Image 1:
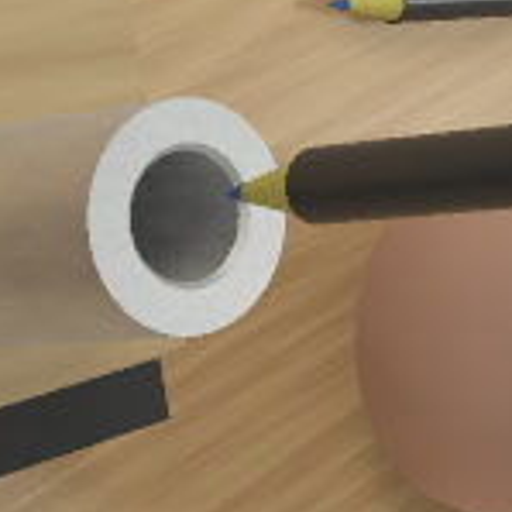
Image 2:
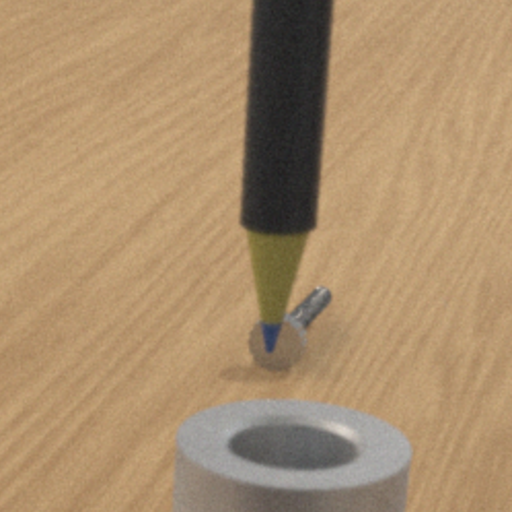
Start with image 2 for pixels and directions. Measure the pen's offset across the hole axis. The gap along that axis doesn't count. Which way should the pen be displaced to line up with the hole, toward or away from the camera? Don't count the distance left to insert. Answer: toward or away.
away
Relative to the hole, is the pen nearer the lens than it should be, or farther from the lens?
Nearer
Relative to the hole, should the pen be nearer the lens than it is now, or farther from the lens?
Farther
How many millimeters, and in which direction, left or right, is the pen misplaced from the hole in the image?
3 mm, left
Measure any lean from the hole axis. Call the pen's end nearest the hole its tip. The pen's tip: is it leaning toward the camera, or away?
away
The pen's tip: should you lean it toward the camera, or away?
toward
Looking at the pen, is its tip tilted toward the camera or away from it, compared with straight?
away
